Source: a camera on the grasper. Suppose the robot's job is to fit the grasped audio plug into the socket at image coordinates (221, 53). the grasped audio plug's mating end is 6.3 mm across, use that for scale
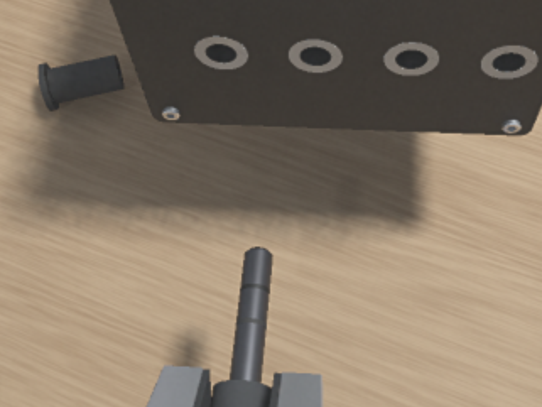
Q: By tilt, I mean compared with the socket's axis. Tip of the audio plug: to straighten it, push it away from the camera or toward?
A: Toward
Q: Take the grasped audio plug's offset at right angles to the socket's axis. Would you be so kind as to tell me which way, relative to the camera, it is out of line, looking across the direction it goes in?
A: Away from the camera
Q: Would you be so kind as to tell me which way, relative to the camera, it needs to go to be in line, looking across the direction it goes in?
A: Toward the camera
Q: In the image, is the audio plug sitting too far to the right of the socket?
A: Yes
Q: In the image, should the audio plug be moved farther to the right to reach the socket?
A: No
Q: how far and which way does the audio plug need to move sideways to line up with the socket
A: 13.5 mm left
